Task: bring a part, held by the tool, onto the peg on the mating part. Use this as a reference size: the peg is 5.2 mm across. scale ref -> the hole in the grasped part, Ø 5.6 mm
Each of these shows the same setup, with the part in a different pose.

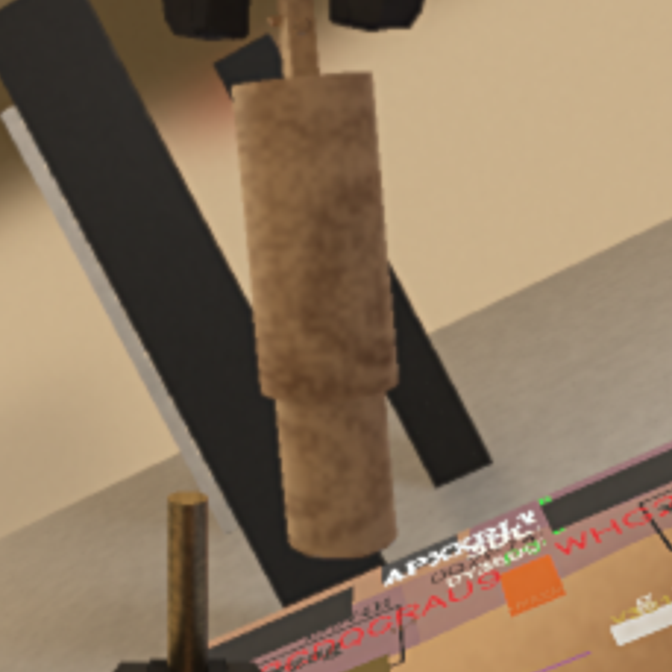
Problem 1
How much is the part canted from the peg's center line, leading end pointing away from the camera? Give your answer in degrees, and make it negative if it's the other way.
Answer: 1
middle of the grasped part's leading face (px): (342, 538)
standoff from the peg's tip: 1.3 mm

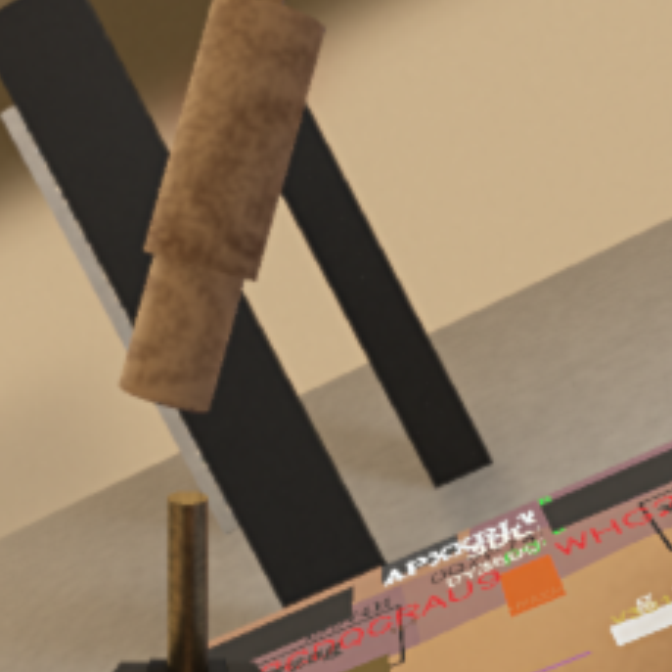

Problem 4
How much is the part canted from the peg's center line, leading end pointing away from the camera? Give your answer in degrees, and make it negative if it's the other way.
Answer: -5
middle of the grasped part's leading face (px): (163, 399)
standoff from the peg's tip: 12.5 mm

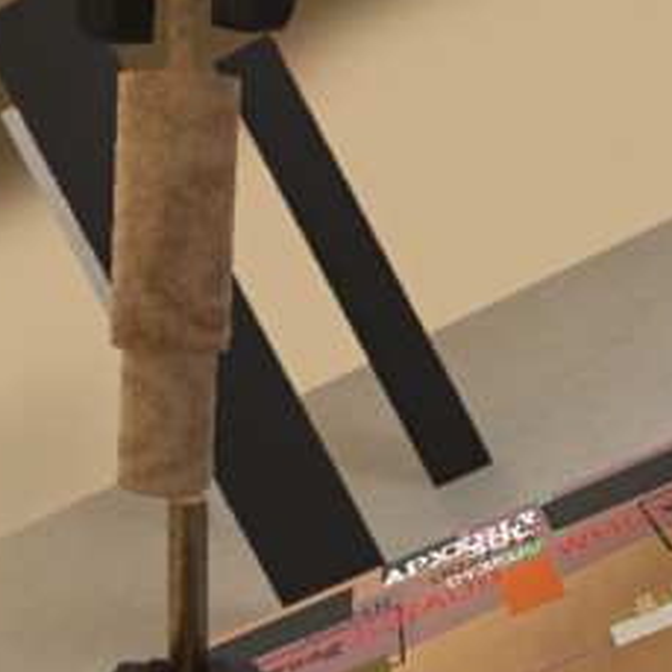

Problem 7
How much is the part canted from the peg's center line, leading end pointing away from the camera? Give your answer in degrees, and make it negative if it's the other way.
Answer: -1
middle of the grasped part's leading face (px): (163, 484)
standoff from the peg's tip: 2.6 mm

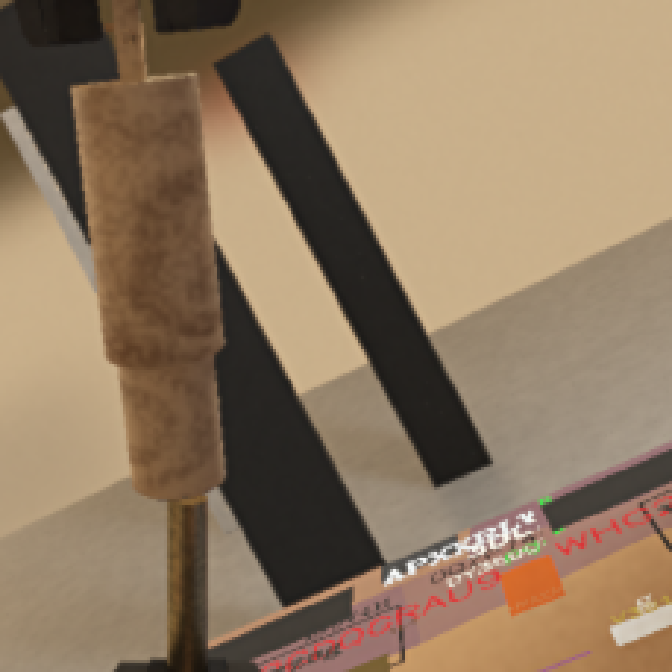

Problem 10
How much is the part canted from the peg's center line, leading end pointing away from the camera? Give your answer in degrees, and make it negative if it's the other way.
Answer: 6
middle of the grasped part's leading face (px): (179, 480)
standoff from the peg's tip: 2.3 mm

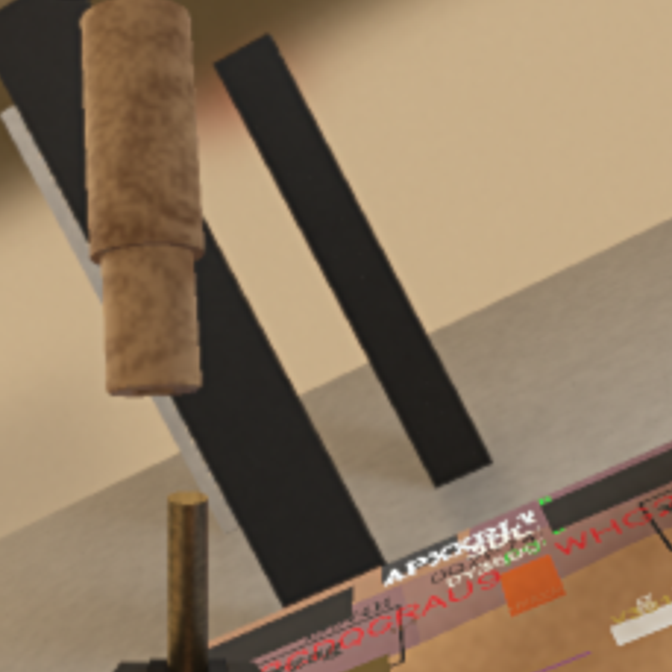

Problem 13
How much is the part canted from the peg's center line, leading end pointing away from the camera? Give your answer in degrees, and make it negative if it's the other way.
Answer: -19
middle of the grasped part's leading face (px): (153, 391)
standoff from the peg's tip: 13.7 mm

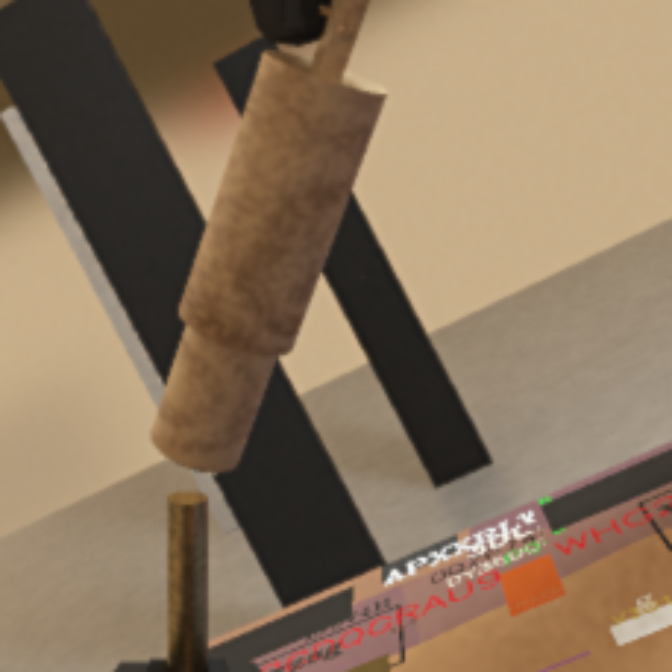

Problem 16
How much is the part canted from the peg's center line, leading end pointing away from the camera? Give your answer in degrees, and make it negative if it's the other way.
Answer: 13
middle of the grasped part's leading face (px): (194, 447)
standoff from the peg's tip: 6.0 mm

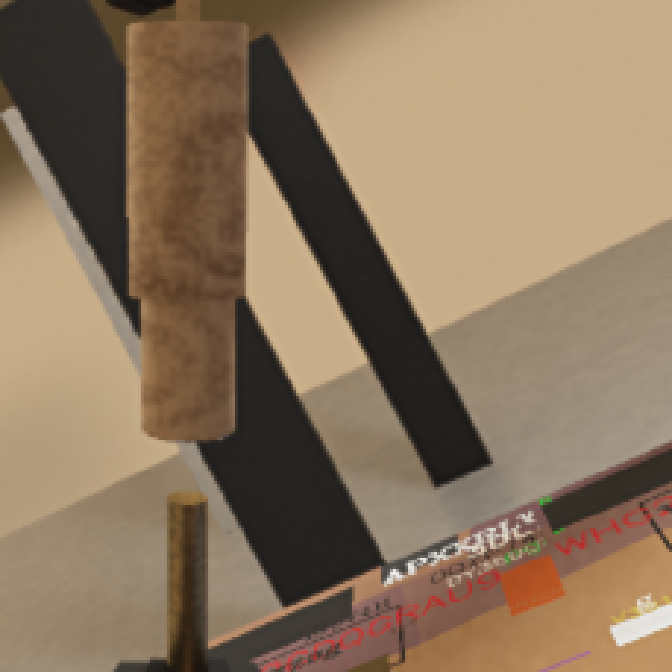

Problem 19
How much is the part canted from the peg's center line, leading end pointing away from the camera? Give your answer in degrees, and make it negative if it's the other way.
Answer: 0
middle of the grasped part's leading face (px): (187, 430)
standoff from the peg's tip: 8.5 mm

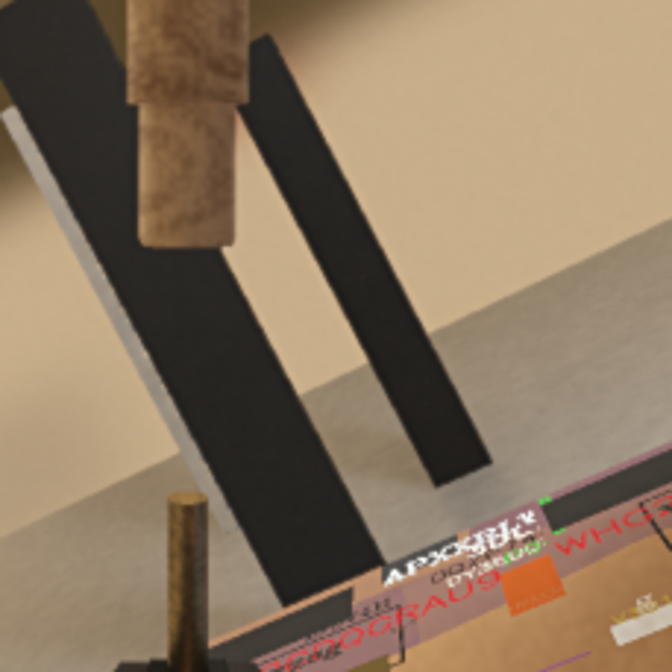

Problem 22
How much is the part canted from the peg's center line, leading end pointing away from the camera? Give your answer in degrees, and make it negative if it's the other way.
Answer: 0
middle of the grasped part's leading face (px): (187, 244)
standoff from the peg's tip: 31.7 mm
